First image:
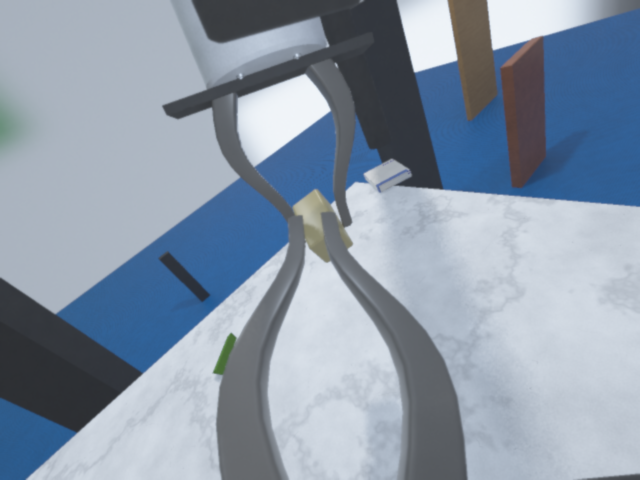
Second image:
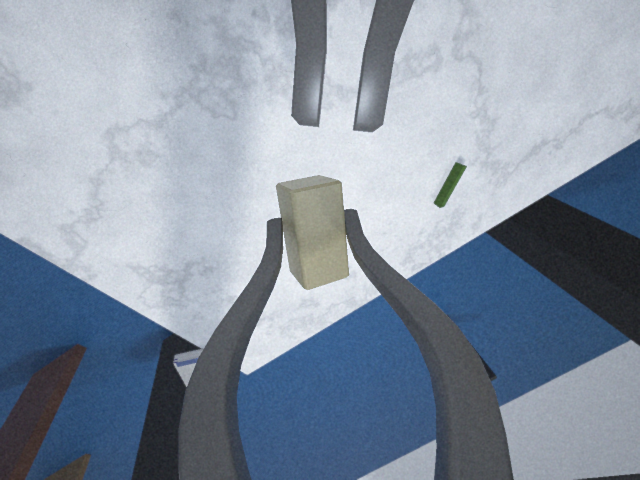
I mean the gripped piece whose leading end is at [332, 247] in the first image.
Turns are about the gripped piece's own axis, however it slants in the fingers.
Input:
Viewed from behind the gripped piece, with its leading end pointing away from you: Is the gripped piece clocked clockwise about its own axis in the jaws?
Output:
yes

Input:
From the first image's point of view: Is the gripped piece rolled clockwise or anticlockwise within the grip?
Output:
anticlockwise

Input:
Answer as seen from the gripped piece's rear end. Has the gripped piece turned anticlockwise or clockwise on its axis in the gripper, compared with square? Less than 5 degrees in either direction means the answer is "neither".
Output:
clockwise

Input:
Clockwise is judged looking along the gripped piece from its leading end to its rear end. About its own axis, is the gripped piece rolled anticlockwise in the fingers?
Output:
yes
